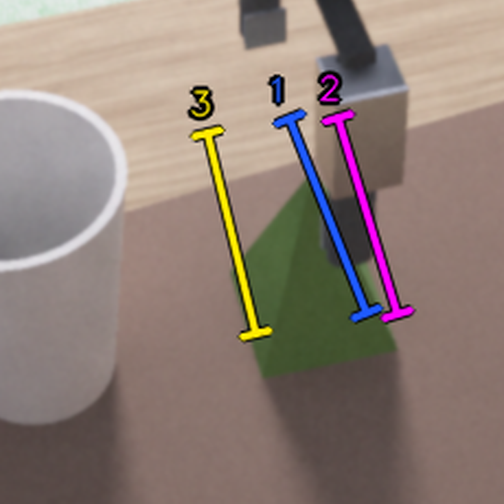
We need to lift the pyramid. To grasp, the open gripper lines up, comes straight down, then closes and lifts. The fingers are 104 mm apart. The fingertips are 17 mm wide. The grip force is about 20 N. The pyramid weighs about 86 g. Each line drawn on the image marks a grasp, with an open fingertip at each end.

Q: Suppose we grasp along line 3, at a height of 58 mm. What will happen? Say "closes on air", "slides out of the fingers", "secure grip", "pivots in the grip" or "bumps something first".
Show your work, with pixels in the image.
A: Open fingertips: [207, 133] and [255, 333]
Way in: clear.
Between the pads: nothing. They close 14 mm to the side of it.
Answer: closes on air
